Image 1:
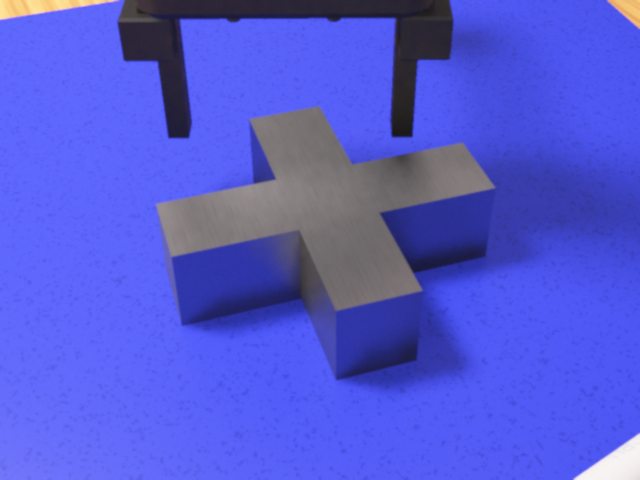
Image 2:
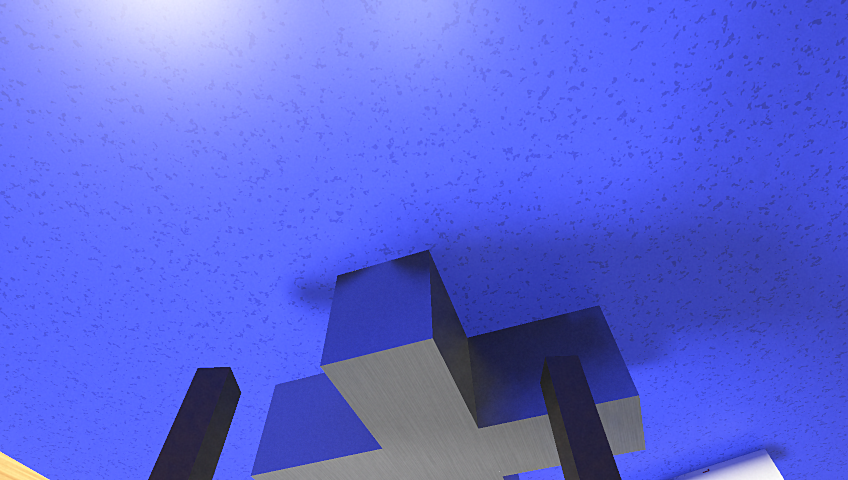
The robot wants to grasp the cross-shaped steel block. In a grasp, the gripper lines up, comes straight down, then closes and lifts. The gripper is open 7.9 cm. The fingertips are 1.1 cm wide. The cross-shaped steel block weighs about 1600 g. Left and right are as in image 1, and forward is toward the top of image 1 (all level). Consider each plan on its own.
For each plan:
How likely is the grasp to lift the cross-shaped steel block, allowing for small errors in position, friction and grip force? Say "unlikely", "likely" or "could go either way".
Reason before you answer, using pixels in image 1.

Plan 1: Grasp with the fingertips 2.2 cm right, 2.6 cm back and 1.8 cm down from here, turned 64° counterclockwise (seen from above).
Open fingertips: (299, 270) and (387, 152)
Their height above the table: 1.5 cm
Way in: a finger hits the cross-shaped steel block at (299, 230).
Answer: unlikely

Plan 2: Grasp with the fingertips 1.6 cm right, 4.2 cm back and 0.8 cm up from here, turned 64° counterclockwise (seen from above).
Open fingertips: (280, 247) and (377, 123)
Their height above the table: 4.0 cm
Way in: clear.
Between the pads: nothing. They close 0.6 cm short of it.
Answer: unlikely
